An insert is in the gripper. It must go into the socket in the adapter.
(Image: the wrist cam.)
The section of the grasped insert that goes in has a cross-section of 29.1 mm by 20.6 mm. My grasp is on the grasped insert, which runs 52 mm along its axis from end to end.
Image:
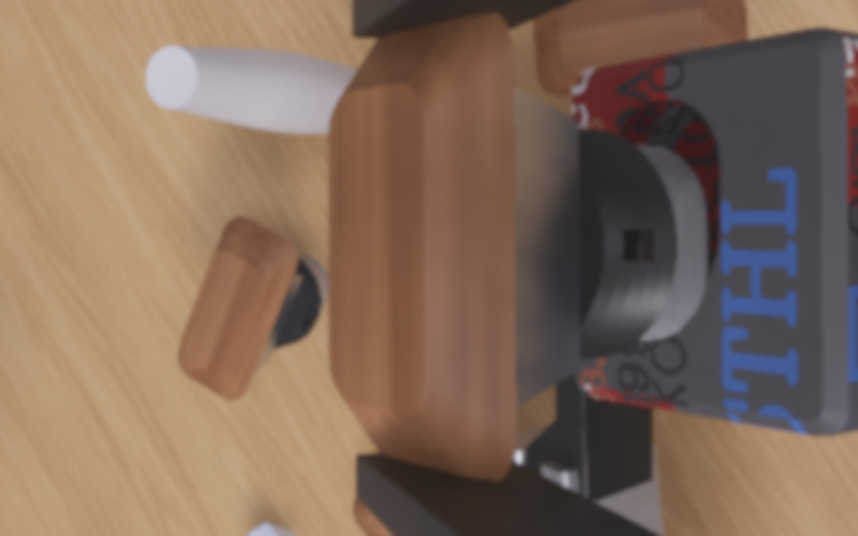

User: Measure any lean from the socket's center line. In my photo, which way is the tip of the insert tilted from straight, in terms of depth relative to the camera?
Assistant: Away from the camera

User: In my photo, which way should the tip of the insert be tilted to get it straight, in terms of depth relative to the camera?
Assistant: Toward the camera

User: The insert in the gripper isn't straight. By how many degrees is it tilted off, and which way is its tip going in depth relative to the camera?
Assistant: 5°, tip away from the camera

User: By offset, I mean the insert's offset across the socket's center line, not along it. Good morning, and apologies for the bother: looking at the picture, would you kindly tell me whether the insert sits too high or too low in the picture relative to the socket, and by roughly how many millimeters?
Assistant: Too low, by 6.6 mm

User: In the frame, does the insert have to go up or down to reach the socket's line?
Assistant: It has to go up in the frame.

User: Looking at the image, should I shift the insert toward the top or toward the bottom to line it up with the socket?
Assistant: Shift it toward the top of the image.
